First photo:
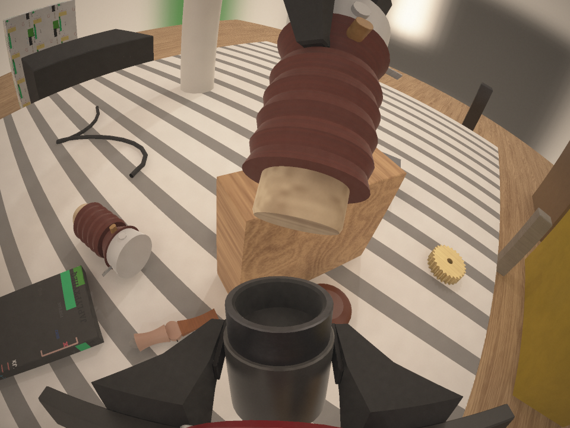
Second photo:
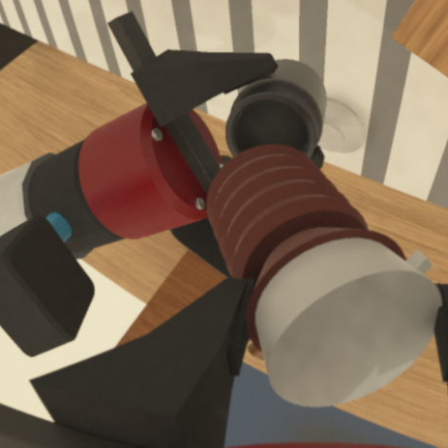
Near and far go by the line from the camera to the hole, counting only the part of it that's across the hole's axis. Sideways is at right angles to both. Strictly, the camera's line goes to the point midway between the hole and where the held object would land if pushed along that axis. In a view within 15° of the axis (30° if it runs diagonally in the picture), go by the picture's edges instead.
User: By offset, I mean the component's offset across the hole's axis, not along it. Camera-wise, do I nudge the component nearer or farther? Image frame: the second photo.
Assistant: nearer
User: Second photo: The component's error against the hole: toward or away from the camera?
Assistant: Away
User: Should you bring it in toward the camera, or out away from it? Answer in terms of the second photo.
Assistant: In toward the camera
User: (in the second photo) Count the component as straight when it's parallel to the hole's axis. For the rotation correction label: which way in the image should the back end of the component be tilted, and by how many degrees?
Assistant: Left, 25°
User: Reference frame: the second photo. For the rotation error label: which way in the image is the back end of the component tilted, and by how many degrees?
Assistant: Right, 25°
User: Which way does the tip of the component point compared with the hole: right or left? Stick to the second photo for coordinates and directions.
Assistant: Left
